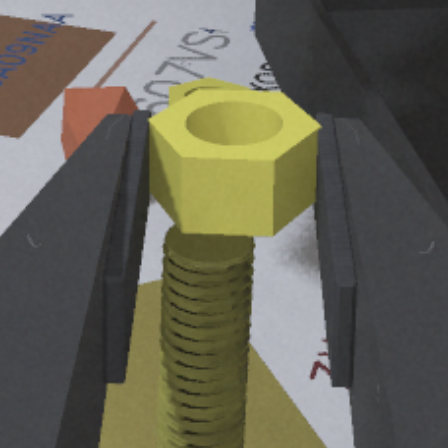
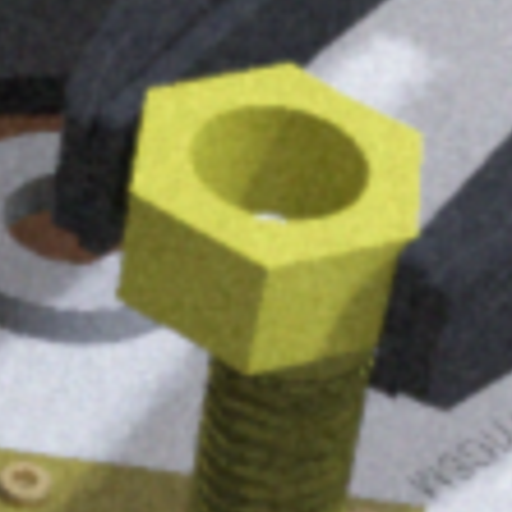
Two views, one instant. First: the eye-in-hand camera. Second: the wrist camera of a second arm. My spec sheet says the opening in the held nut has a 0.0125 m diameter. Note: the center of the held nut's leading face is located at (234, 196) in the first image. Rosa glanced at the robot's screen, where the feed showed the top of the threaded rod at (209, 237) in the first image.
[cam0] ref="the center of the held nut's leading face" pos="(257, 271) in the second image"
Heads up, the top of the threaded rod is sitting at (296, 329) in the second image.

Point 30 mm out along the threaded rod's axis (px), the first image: (218, 18)
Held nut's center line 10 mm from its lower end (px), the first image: (234, 124)
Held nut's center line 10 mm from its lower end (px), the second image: (279, 163)
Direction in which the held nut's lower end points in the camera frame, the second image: [-0.10, 0.73, 0.67]
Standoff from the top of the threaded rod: 5.0 mm
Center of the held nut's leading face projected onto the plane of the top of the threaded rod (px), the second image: (249, 324)
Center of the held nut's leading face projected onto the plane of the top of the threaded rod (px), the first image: (232, 231)
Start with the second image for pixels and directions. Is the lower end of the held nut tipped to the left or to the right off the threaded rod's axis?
Left
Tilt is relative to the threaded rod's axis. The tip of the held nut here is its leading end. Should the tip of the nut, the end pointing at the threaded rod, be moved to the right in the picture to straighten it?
Yes
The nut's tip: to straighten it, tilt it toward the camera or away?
Toward, by 2°.
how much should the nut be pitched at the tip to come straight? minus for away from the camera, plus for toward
+2°
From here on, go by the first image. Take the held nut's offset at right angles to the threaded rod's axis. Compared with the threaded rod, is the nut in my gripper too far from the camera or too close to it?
It's too far from the camera.
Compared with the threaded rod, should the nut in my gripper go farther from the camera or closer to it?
It should go closer to the camera.
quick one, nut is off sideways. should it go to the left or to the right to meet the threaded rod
to the left
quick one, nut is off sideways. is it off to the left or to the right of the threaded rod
to the right
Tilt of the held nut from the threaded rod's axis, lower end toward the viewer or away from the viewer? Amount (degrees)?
Toward, 1°
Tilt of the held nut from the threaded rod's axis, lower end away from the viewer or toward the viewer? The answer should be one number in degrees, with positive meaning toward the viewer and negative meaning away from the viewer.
1
